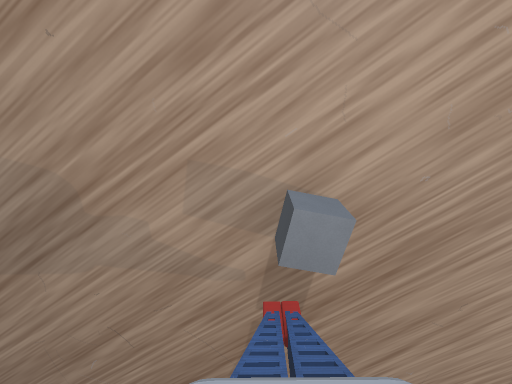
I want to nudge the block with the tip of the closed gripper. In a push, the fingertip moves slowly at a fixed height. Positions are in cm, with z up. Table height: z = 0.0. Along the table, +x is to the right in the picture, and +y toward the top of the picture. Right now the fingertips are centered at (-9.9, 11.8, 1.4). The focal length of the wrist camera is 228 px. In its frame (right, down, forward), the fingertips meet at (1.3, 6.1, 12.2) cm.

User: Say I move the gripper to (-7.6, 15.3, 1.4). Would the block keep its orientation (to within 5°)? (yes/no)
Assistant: no

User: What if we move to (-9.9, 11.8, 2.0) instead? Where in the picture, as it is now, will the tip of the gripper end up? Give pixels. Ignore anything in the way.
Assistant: (281, 314)

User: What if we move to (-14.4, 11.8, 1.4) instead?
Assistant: (198, 305)
